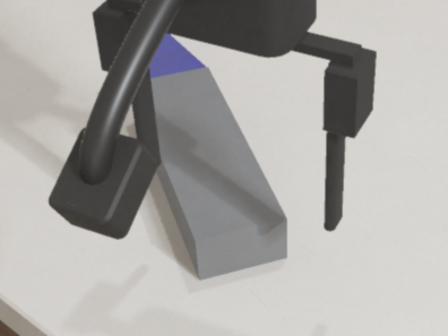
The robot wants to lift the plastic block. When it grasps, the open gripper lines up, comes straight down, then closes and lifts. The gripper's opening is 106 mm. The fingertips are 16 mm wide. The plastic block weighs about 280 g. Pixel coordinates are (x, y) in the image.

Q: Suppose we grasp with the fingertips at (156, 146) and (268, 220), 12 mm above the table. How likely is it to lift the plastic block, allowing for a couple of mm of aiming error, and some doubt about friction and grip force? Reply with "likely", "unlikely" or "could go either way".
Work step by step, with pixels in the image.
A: Way in: a finger hits the plastic block at (158, 115).
Answer: unlikely
